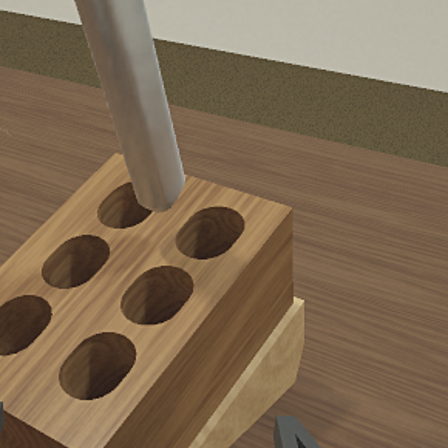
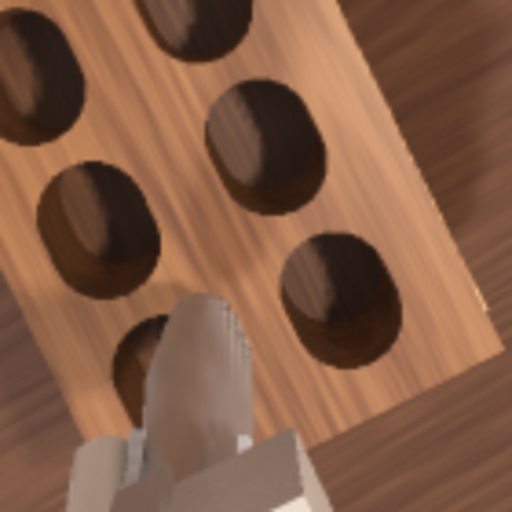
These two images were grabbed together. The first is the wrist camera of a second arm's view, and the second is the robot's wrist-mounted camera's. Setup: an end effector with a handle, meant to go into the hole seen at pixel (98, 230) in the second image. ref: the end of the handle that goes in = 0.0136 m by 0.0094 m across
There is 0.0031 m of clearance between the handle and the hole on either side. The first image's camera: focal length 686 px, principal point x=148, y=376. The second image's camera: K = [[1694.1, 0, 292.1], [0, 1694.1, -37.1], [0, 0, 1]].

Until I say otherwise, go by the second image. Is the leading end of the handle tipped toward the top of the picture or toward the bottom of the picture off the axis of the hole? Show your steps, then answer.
Leading end at x=210, y=338
50 mm back along its center line: x=200, y=402
If it were straight, that would be at x=206, y=434
The difference has a component of 31.8 px toward the top of the picture
At about 9.66 px/mm, that's 31.8 / 9.66 = 3.3 mm
Its back end leans asin(3.3 / 50) = 4° that way, so its leading end points toward the bottom of the picture
=> Down
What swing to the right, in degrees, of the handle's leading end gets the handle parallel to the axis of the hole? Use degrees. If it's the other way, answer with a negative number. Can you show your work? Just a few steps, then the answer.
Leading end at x=210, y=338
50 mm back along its center line: x=200, y=402
If it were straight, that would be at x=206, y=434
The difference has a component of 6.3 px to the left
At about 9.61 px/mm, that's 6.3 / 9.61 = 0.7 mm
Its back end leans asin(0.7 / 50) = 1° that way, so its leading end points to the right
=> -1
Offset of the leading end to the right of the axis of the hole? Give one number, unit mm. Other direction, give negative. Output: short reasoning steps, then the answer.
Leading end at x=210, y=338, hole at x=98, y=230
Gap along the axis ≈ 11.5 mm
Pushed straight in, it lands at x=211, y=322
Its miss has a component of 112.4 px to the right
Scale that way ≈ 7.15 px/mm
Offset = 112.4 / 7.15 = 15.7 mm
=> 15.7
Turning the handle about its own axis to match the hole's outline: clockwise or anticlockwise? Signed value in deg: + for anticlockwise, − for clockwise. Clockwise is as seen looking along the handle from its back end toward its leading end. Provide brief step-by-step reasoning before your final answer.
Across its leading end, its midline runs from x=191, y=347 to x=229, y=329
Matched to the hole, that would run from x=191, y=348 to x=229, y=328
So it's rolled about 1° clockwise
=> 1
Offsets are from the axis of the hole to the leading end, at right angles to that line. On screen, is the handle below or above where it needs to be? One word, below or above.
below
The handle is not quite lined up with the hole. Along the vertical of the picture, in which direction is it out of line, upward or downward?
Downward
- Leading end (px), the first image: x=164, y=201
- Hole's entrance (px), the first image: x=157, y=294
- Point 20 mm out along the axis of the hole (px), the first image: x=142, y=233
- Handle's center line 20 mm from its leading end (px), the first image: x=146, y=133
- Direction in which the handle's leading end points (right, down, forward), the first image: [0.22, 0.54, 0.81]
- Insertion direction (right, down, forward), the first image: [0.17, 0.58, 0.80]
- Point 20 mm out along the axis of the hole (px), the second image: x=87, y=251
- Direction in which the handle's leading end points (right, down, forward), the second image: [-0.03, 0.09, 1.00]
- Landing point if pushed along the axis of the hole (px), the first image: x=171, y=235
